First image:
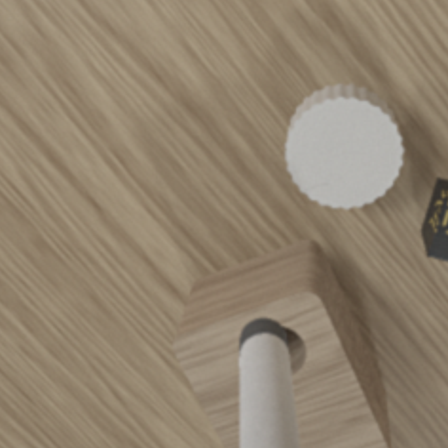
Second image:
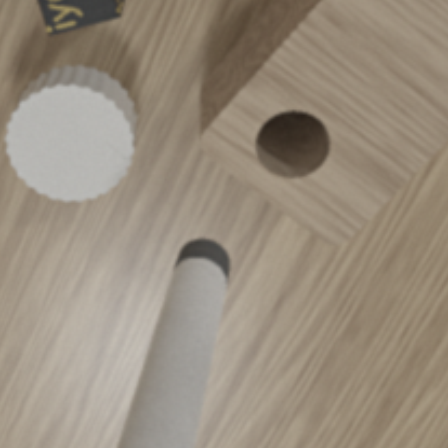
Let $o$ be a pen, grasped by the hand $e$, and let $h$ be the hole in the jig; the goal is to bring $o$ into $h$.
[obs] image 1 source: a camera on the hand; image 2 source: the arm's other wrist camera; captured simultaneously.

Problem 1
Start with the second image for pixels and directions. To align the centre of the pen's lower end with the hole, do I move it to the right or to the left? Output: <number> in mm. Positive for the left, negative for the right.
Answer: -21

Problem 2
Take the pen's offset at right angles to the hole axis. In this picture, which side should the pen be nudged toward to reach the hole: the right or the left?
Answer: It should be nudged toward the right.

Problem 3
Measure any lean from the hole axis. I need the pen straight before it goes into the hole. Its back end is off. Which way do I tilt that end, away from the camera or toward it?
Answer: Away from the camera.

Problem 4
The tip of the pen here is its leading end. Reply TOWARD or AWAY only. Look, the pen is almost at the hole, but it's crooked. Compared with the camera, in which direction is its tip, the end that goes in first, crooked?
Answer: AWAY

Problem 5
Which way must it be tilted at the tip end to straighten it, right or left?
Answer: left

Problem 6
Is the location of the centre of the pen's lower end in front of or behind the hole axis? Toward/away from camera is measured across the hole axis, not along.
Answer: behind

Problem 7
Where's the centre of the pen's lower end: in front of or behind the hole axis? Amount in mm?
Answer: 9 mm behind
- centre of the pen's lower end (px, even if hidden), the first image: [263, 337]
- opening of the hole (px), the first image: [275, 352]
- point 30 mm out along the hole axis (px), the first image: [267, 425]
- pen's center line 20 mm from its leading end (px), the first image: [266, 384]
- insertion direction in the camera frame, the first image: [0.04, -0.32, 0.95]
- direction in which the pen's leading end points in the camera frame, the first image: [-0.07, -0.23, 0.97]
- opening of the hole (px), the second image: [292, 144]
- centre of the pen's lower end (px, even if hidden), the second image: [204, 260]
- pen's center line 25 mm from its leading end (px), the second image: [186, 332]
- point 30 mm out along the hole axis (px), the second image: [308, 211]
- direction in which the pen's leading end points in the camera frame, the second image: [0.17, -0.26, 0.95]
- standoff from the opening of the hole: 29 mm
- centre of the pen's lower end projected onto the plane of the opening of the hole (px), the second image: [203, 190]
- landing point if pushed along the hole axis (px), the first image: [272, 275]

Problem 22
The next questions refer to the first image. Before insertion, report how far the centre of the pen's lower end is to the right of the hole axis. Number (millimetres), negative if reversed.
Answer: -3

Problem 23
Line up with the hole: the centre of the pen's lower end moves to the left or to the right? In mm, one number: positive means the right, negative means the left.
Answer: +3
